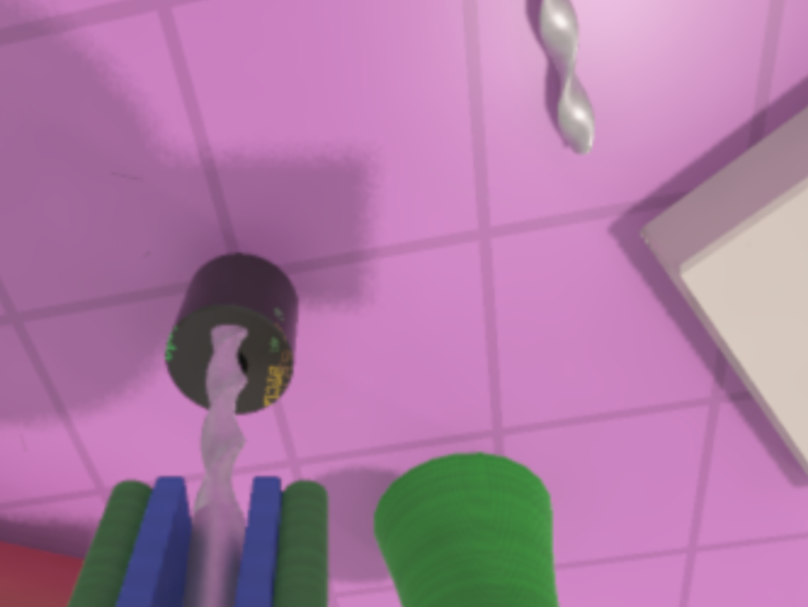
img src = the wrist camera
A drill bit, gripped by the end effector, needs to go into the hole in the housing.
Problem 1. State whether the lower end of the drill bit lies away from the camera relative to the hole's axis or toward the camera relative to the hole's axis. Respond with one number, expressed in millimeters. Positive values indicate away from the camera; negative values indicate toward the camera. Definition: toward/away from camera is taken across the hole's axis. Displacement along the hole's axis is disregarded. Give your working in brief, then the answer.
Leading end at (229, 332), hole at (229, 364)
Gap along the axis ≈ 5.8 mm
Pushed straight in, it lands at (234, 311)
Its miss has a component of 52.1 px toward the camera
Scale that way ≈ 6.25 px/mm
Offset = 52.1 / 6.25 = 8.3 mm
Answer: -8.3

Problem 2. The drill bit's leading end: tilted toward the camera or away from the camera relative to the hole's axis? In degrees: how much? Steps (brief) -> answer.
If it were straight, the drill bit would be seen about 30° from end-on
It's seen about 28° from end-on
Its back end leans 30 - 28 = 2° toward the camera, so its leading end points away from the camera
Answer: 2° away

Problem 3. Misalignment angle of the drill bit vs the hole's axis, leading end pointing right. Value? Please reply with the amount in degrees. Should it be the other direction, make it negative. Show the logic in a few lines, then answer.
Leading end at (229, 332)
30 mm back along its center line: (220, 483)
If it were straight, that would be at (192, 485)
The difference has a component of 27.1 px right
At about 10.7 px/mm, that's 27.1 / 10.7 = 2.5 mm
Its back end leans asin(2.5 / 30) = 5° that way, so its leading end points left
Answer: -5
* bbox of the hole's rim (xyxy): [210, 348, 248, 380]
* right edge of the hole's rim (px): (247, 368)
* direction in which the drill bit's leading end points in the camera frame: [-0.09, -0.58, 0.81]
